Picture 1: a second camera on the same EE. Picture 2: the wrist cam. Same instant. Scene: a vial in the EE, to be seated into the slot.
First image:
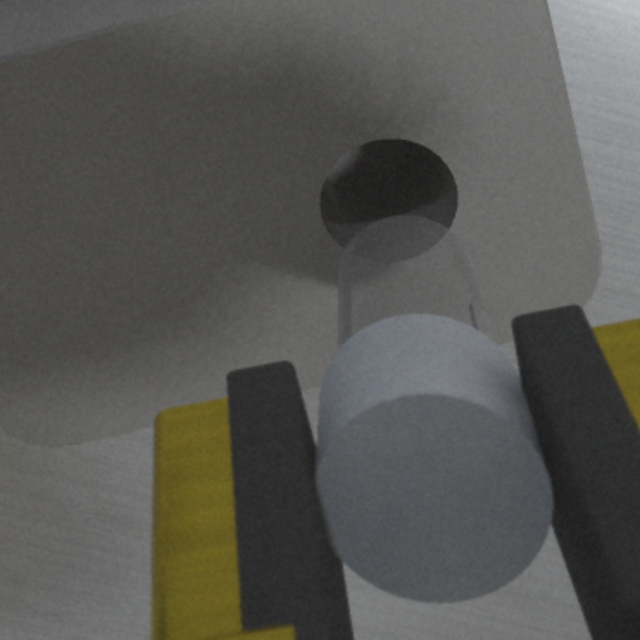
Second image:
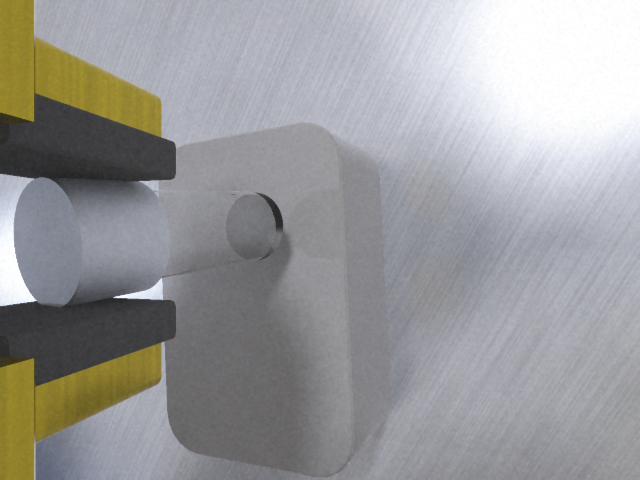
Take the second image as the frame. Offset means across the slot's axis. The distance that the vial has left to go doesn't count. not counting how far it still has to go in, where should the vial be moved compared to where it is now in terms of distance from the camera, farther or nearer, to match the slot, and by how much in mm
farther, 4.8 mm

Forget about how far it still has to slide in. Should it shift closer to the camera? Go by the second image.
No

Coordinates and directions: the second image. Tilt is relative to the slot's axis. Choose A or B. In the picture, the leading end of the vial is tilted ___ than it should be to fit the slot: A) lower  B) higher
B

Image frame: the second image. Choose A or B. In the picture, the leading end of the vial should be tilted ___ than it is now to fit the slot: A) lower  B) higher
A

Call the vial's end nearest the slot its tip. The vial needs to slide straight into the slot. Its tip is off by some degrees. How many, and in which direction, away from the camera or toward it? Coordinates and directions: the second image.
7 degrees, toward the camera.

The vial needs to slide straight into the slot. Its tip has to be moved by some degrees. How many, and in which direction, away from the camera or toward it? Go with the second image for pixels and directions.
7 degrees, away from the camera.

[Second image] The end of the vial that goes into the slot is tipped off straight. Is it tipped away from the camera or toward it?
toward
